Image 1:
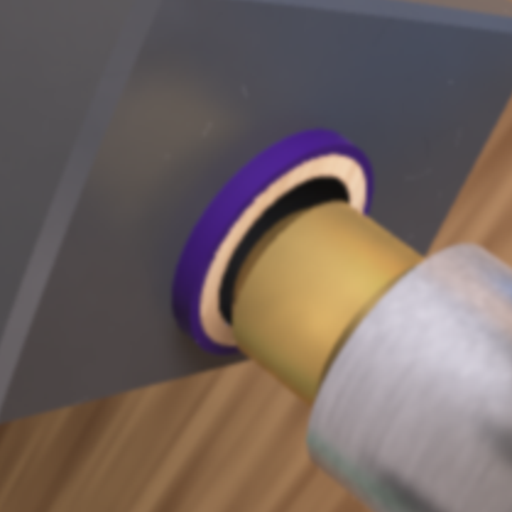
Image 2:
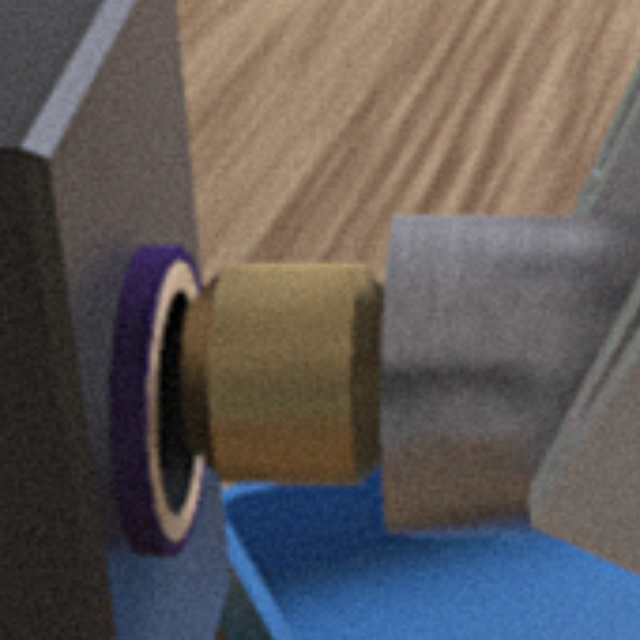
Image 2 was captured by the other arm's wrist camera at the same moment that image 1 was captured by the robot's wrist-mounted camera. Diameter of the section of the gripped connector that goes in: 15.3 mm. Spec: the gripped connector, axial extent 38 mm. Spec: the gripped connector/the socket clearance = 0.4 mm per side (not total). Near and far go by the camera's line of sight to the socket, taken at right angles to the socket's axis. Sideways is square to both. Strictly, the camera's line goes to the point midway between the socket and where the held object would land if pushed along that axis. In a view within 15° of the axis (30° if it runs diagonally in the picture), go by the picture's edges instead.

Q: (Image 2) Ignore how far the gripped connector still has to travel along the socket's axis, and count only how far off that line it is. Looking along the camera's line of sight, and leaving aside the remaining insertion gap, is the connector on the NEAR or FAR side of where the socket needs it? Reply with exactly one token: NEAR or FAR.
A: NEAR
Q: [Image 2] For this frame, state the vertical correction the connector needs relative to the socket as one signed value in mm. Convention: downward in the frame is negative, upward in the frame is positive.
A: -2.0 mm
